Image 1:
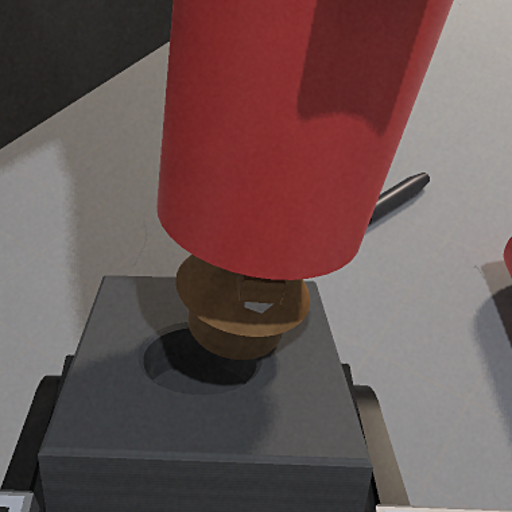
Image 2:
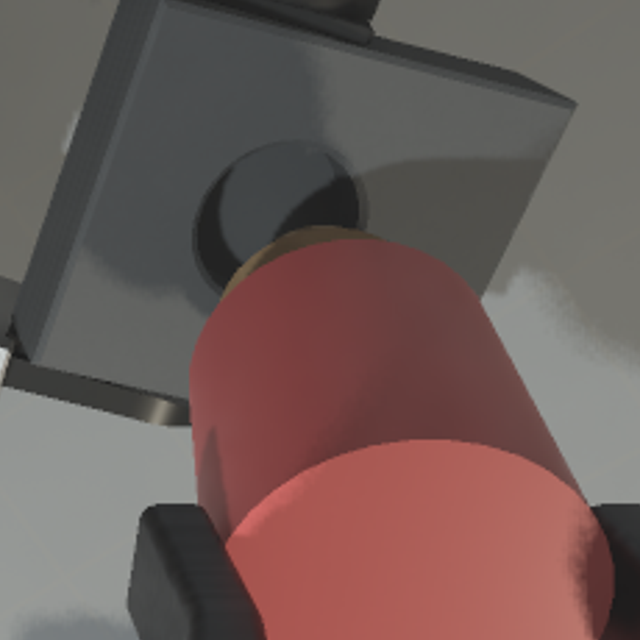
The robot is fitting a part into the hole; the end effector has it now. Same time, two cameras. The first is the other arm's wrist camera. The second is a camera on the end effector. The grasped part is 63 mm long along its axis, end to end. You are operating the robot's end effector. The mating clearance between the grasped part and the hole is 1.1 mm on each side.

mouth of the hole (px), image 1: (200, 354)
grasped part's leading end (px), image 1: (234, 326)
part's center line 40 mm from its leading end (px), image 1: (287, 89)
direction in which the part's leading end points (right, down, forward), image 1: [-0.12, 0.79, 0.60]
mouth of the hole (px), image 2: (279, 227)
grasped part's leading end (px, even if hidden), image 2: (313, 289)
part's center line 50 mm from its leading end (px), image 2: (379, 521)
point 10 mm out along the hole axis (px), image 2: (308, 256)
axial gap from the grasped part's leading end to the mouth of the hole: 1.7 mm
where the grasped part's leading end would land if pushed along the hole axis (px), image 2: (308, 284)
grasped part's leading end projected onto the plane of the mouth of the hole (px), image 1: (233, 335)
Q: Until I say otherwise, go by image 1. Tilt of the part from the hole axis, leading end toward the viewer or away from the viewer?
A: away
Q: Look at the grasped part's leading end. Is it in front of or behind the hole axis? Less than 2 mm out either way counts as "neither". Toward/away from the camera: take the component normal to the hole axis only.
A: behind
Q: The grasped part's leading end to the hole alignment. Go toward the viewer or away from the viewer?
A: toward
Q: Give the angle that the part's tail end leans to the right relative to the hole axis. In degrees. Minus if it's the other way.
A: 7
